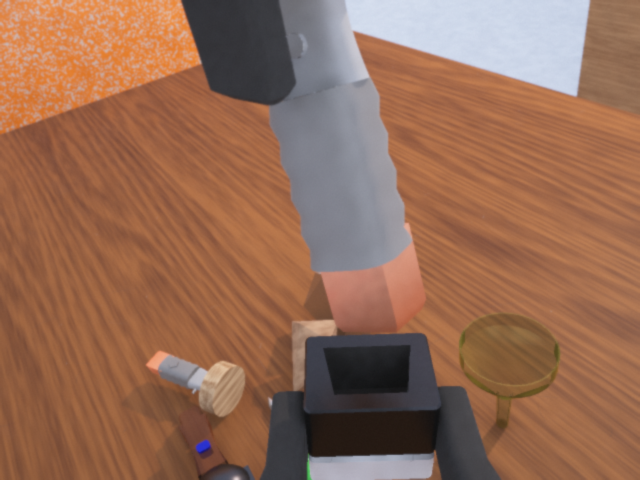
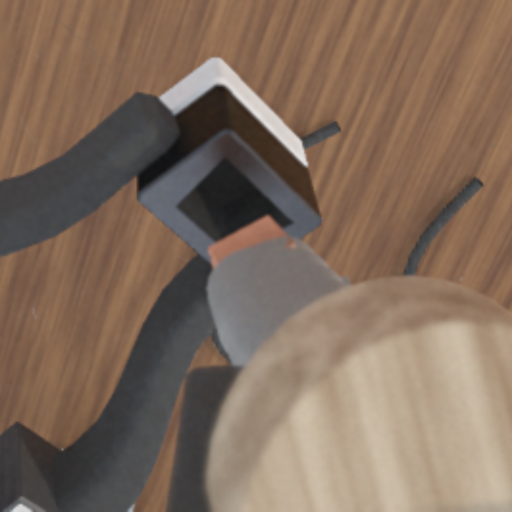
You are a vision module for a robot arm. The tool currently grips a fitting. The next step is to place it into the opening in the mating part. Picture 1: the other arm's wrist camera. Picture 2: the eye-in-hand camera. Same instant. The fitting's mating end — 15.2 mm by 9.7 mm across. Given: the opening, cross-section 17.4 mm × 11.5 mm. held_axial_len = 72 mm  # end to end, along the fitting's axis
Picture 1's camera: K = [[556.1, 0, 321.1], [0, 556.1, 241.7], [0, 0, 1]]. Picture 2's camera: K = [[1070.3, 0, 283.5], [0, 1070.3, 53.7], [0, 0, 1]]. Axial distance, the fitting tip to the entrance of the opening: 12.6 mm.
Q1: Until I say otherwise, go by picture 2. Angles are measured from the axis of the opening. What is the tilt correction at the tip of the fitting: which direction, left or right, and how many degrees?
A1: Right, 10°
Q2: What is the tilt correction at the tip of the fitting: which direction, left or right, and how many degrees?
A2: Right, 10°
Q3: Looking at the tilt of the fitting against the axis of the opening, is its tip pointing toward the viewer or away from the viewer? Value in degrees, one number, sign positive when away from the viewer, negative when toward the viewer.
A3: 22
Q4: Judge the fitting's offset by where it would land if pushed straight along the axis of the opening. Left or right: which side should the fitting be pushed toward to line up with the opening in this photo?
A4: left
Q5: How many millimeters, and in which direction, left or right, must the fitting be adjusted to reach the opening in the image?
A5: 1.0 mm, left
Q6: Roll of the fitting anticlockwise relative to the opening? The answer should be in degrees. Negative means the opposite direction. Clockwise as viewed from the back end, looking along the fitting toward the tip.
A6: -27
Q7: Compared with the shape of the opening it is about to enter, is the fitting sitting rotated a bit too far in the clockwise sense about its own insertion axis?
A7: Yes
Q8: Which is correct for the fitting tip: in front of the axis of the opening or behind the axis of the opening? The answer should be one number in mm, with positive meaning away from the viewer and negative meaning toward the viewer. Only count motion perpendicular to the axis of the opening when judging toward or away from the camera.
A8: 1.4
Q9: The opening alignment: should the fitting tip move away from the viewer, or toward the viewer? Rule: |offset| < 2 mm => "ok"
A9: ok
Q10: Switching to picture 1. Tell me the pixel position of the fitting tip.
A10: [378, 320]
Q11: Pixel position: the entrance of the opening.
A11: [368, 368]
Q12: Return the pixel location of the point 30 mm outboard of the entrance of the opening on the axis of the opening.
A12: [370, 242]
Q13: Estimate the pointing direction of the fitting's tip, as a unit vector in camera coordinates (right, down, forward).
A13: [0.26, 0.93, 0.27]
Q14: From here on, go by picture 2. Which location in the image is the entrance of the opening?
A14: [231, 211]
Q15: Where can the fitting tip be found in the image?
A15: [247, 270]
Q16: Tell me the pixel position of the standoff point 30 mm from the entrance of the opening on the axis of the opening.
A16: [252, 351]
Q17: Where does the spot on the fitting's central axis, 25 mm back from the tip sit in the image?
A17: [293, 331]
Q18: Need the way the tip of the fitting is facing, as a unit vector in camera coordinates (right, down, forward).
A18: [-0.26, -0.11, 0.96]
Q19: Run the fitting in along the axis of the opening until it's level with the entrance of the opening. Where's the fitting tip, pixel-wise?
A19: [239, 217]
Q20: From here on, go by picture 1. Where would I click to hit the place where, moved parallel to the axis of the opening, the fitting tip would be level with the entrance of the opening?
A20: [377, 368]
